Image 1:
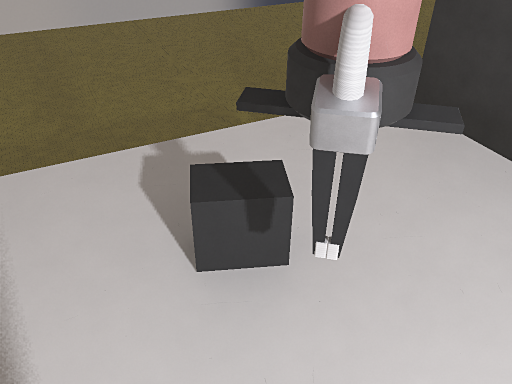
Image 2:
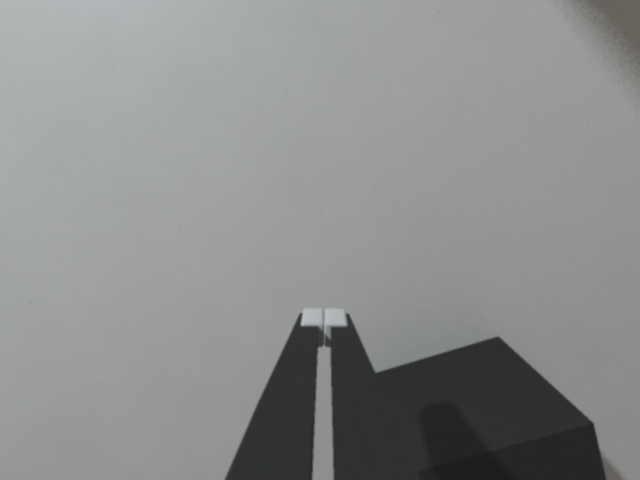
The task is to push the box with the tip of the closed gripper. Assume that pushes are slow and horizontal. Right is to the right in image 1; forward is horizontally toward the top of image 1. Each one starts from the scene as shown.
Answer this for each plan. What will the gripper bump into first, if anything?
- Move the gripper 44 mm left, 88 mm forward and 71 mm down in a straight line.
The box
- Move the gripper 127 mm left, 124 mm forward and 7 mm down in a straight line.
Nothing
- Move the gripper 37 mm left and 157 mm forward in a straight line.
Nothing
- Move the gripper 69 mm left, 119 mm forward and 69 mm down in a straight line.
The box
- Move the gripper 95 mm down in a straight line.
Nothing
